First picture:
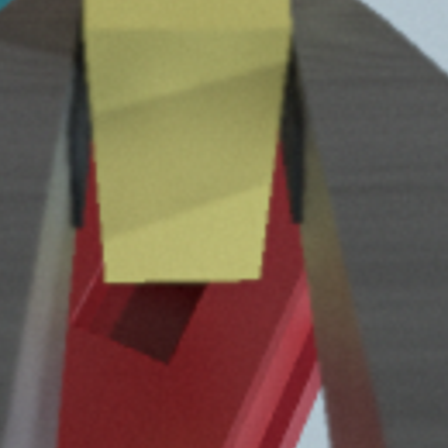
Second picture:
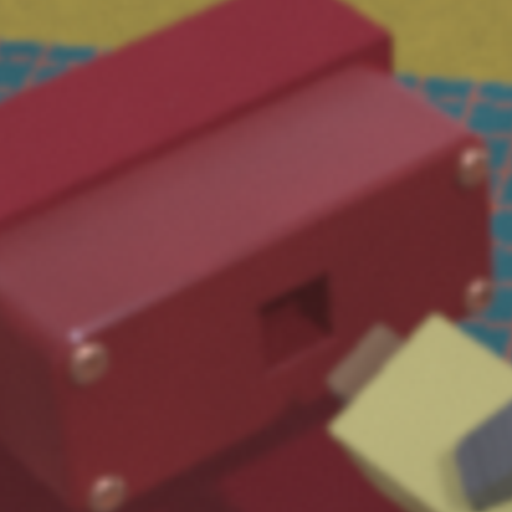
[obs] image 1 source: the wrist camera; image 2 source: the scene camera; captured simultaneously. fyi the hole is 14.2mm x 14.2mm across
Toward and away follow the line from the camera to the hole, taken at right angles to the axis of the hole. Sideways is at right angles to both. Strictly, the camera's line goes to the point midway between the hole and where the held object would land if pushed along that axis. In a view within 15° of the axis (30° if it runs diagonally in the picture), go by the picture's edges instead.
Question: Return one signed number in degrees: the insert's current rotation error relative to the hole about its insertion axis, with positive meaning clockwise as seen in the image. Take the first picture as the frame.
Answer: -26
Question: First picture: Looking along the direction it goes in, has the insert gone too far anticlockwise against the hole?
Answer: Yes
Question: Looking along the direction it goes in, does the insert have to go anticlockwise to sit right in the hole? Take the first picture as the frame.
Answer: No
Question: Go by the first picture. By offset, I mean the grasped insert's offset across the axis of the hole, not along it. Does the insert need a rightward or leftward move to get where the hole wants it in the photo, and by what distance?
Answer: Leftward, 5.5 mm
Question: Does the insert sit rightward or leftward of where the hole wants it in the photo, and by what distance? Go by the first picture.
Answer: Rightward, 5.5 mm
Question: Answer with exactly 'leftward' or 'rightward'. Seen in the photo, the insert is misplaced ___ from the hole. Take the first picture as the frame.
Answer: rightward
